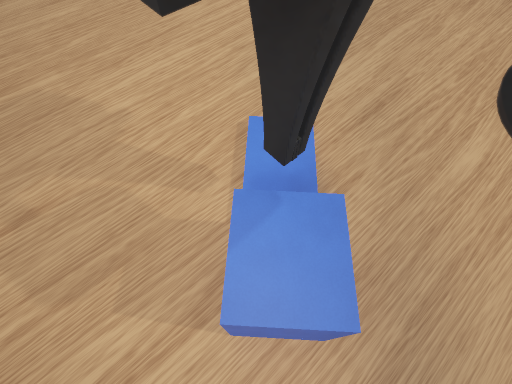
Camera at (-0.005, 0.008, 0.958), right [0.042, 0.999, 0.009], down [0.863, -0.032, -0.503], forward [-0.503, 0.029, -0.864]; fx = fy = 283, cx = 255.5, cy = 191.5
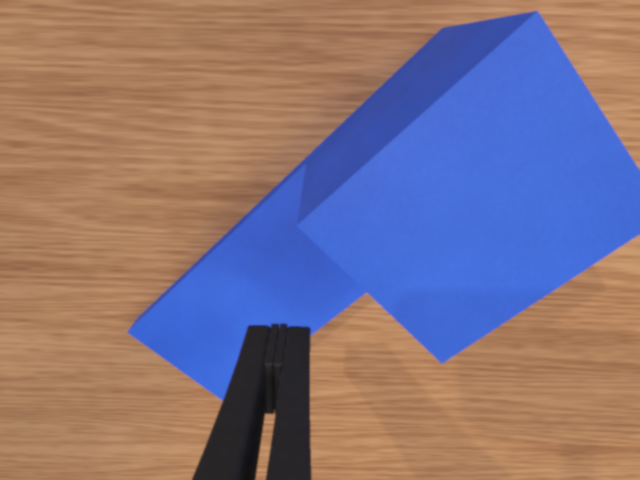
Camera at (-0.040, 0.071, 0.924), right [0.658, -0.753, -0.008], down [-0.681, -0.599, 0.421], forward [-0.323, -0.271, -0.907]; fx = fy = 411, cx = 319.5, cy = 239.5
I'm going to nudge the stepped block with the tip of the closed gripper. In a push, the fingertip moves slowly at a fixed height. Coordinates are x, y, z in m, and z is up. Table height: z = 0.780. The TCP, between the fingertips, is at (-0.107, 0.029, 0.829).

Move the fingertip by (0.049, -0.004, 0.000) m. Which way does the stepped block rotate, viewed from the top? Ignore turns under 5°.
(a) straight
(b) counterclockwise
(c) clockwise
a

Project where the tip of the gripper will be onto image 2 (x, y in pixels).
(413, 237)

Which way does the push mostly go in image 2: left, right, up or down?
right

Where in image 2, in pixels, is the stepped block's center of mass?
(393, 209)
